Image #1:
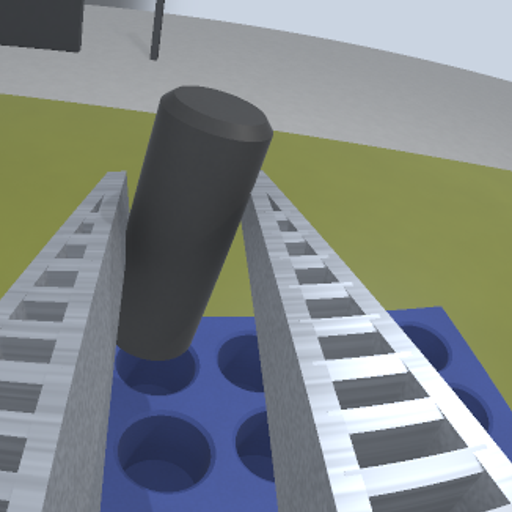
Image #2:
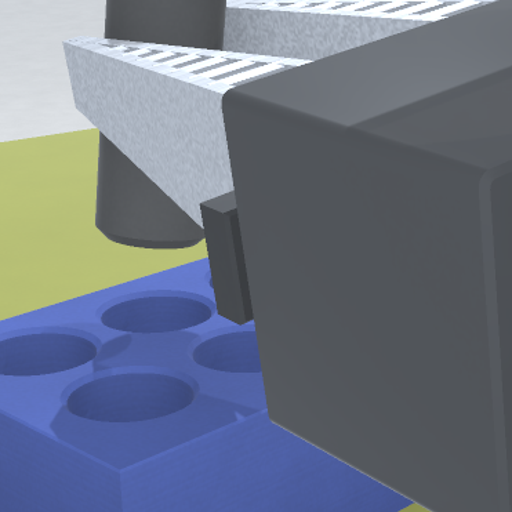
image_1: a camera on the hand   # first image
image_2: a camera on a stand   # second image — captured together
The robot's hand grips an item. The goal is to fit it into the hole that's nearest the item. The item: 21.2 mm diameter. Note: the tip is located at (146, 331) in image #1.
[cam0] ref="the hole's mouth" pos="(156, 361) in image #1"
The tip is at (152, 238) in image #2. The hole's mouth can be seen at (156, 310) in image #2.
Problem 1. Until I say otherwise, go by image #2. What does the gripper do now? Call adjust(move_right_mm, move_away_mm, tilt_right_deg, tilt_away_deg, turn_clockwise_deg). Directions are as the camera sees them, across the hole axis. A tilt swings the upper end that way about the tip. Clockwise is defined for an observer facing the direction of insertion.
adjust(-0.1, 6.9, -7, -5, 0)
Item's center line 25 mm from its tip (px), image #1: (174, 248)
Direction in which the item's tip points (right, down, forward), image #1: [-0.27, 0.87, 0.42]
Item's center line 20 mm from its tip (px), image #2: (158, 132)
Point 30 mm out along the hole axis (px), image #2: (147, 162)
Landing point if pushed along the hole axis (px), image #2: (157, 323)
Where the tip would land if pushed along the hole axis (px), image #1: (141, 377)
